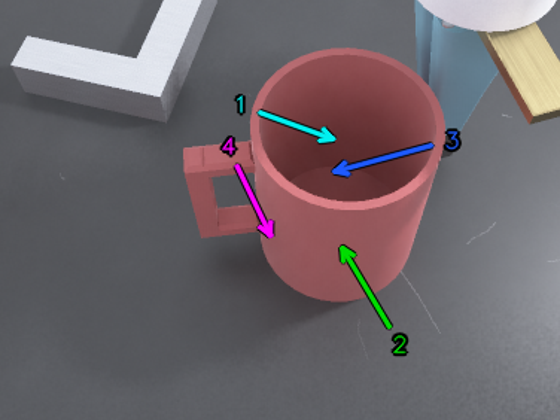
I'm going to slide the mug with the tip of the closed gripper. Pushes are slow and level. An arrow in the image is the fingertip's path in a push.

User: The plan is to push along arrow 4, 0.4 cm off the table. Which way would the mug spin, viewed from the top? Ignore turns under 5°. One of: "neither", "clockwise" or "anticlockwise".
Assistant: anticlockwise
